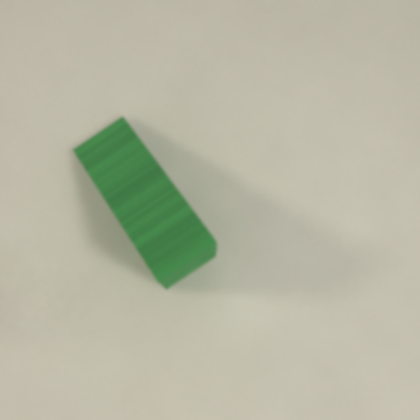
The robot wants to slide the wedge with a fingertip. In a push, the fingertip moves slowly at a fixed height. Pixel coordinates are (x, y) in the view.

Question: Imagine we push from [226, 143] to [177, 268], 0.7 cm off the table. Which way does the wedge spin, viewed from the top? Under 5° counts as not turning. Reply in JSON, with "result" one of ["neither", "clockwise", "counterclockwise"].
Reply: {"result": "clockwise"}

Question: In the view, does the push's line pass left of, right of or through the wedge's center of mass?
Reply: Right of it

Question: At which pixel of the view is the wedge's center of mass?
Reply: [155, 218]

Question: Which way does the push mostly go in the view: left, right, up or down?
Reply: down
